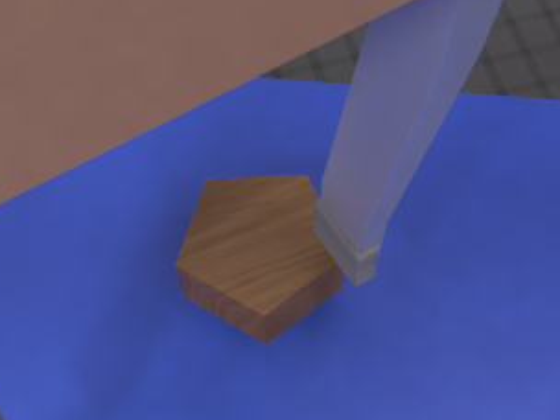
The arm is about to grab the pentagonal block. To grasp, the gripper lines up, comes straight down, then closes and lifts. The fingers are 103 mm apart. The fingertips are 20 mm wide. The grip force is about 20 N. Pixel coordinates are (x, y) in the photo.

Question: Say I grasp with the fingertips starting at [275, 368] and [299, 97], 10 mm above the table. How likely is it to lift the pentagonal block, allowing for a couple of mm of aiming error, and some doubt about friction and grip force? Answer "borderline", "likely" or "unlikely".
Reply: likely
